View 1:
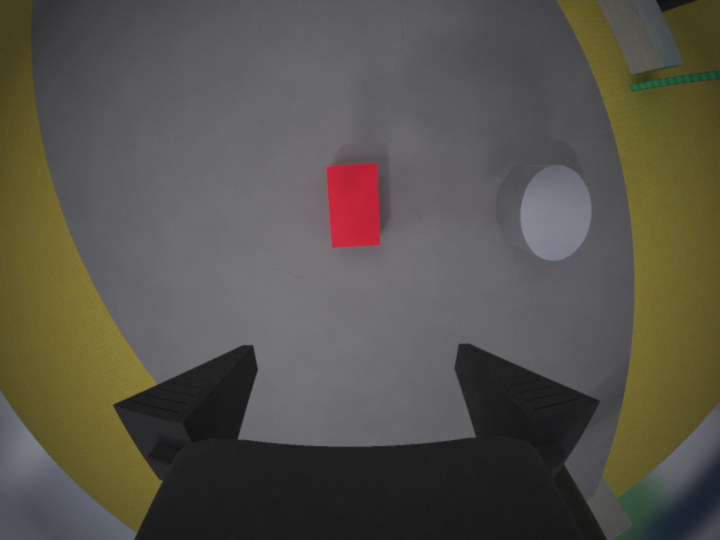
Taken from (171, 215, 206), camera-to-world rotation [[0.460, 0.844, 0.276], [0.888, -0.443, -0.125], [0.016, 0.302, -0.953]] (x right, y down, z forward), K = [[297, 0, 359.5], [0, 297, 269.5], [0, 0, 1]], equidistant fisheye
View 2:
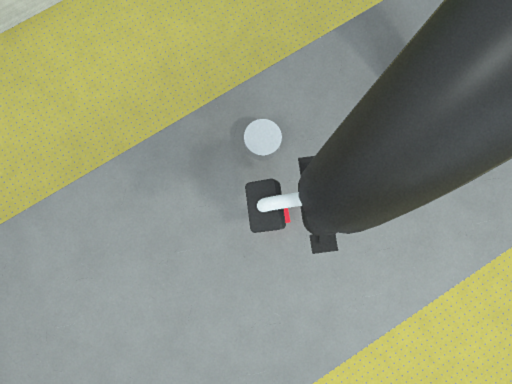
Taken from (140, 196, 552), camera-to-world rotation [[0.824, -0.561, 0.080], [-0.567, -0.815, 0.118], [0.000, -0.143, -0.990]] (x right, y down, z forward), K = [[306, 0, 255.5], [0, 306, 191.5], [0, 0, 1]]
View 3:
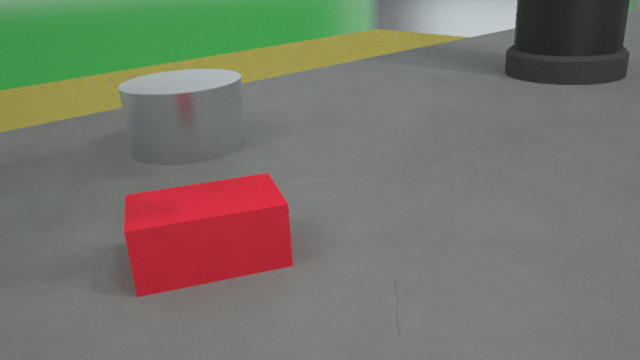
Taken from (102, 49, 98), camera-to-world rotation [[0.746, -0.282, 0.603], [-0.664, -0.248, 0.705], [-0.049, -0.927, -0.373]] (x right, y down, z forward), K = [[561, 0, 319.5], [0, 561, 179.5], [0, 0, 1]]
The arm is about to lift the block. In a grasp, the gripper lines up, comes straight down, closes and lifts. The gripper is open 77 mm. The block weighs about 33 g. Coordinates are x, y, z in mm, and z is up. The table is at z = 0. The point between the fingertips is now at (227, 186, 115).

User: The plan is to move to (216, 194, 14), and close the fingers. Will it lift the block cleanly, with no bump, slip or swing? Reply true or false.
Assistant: false

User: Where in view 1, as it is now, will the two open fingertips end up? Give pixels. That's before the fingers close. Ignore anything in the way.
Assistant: (301, 255) and (414, 254)

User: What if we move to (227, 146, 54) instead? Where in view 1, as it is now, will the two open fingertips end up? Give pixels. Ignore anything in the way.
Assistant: (234, 324) and (360, 326)

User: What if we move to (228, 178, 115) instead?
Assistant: (241, 366) and (437, 367)

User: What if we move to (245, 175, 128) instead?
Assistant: (252, 419) and (452, 418)

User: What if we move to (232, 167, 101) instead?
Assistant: (237, 362) and (410, 364)

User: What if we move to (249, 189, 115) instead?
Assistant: (291, 394) and (476, 388)

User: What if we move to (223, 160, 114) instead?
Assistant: (204, 367) and (390, 374)

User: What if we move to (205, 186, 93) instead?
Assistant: (242, 289) and (423, 289)

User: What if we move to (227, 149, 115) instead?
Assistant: (194, 383) and (370, 394)
